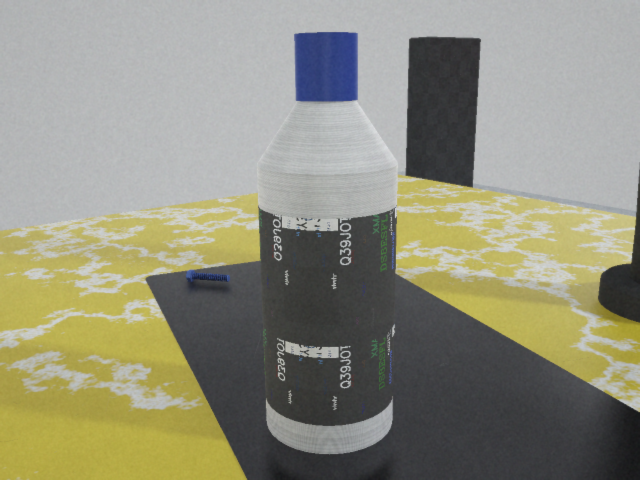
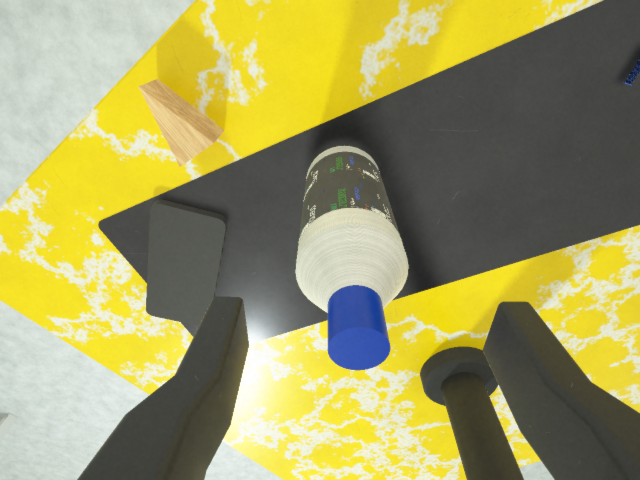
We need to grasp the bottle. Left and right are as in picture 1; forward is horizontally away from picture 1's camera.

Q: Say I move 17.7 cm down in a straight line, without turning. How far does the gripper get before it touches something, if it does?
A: About 12.5 cm
